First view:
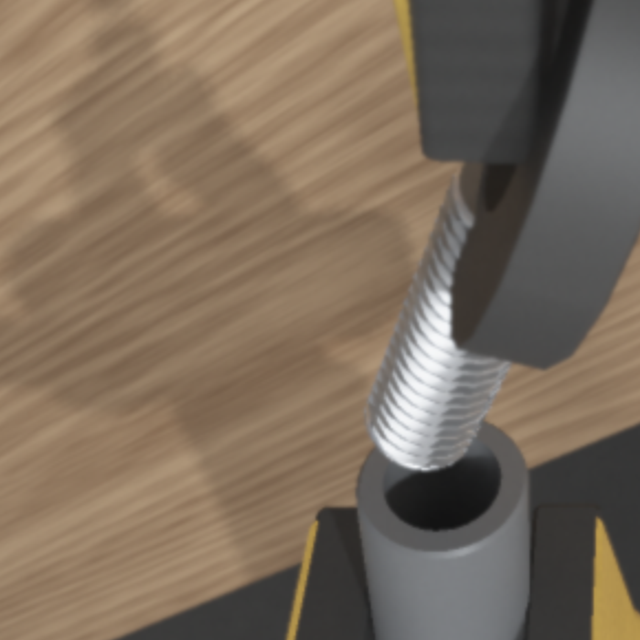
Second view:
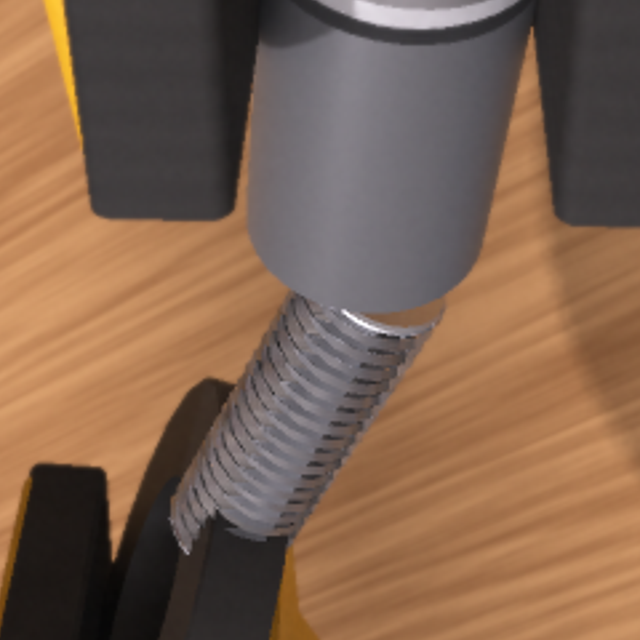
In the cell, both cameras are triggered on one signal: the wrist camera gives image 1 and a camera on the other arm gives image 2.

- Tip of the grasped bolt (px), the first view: (420, 420)
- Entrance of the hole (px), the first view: (442, 479)
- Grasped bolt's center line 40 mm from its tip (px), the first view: (560, 101)
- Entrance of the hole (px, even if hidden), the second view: (365, 221)
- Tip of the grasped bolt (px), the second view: (383, 273)
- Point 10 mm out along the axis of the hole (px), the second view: (351, 317)
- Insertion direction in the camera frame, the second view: [0.09, -0.70, -0.71]
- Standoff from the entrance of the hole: 6 mm
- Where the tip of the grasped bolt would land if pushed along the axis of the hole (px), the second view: (393, 210)
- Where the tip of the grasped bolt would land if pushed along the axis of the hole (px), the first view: (424, 468)
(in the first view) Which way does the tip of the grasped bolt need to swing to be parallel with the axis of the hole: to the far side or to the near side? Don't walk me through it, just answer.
Near side
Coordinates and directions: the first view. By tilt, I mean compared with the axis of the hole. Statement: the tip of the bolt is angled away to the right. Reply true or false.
false
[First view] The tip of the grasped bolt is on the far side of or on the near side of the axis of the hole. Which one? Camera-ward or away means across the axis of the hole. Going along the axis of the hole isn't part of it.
Far side
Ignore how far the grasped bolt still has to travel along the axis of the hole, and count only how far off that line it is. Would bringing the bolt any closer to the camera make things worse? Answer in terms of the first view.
No
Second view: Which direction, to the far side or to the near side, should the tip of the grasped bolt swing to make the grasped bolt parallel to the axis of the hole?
Near side
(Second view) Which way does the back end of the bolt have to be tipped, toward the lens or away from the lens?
Away from the lens
